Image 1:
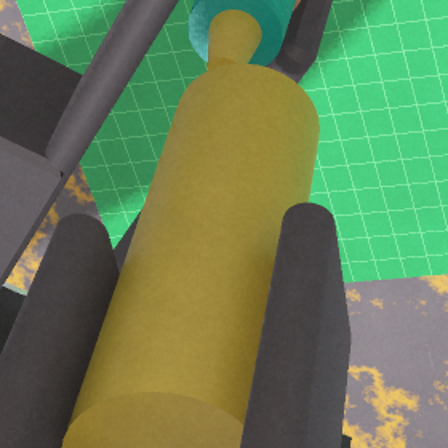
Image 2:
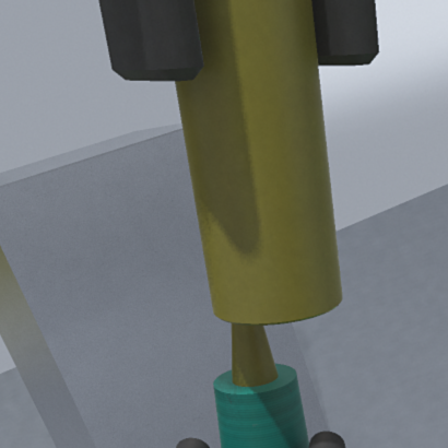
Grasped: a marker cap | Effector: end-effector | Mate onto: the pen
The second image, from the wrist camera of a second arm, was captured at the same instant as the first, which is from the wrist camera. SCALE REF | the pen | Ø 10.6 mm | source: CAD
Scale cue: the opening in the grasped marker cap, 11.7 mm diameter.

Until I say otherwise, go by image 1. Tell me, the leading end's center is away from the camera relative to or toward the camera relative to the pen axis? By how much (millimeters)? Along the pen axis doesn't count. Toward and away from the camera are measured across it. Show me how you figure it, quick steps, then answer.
Image 1: leading end at [248, 123], pen at [223, 71]
Image 2: leading end at [278, 305], pen at [245, 313]
Let g be the gap along the axis, d the offset away from image 1's camera, and s the offset to the right in image 1
s ≈ 3.6 mm
In image 1 it looks 4.2 mm out along the axis: 0.53 g + 0.85 d - 0.02 s = 4.2
In image 2 it looks 0.3 mm out along the axis: 0.96 g - 0.28 d = 0.3
Solving: g = 1.5 mm, d = 4.1 mm
Answer: away, 4.1 mm
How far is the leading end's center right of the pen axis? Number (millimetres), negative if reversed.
3.6
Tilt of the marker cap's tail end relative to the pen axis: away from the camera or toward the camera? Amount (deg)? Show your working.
If it were straight, the marker cap would be seen about 34° from end-on
It's seen about 34° from end-on
Its tail end leans 34 - 34 = 0°
Answer: 0°
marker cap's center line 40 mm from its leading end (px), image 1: [174, 423]
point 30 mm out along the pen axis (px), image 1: [165, 267]
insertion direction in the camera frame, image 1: [-0.03, -0.56, 0.83]
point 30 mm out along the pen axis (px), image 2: [201, 22]
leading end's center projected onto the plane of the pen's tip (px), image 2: [280, 319]
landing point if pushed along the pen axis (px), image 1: [251, 115]
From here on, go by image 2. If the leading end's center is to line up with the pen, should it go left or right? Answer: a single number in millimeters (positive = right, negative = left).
-3.7
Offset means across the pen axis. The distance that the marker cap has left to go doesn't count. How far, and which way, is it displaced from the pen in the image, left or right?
3.7 mm right
